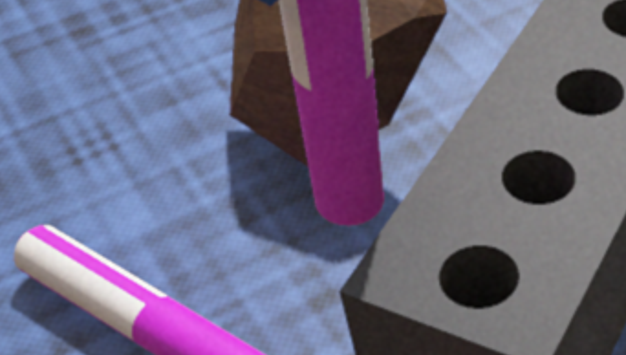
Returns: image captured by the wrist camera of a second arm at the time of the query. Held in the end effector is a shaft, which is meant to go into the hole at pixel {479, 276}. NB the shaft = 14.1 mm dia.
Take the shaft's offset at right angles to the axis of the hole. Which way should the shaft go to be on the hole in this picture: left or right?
right
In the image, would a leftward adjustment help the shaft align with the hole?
No
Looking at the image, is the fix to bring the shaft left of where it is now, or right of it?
The fix is to bring it right.
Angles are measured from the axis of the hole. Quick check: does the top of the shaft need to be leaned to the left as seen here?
Yes.
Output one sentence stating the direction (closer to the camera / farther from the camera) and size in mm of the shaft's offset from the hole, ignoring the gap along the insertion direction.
The shaft is 22 mm farther from the camera.
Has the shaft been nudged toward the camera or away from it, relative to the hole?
Away from it
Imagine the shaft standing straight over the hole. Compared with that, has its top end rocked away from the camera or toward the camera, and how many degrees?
Toward the camera, 2.9 degrees.
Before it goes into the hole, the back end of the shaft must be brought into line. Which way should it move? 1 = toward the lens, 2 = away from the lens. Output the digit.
2
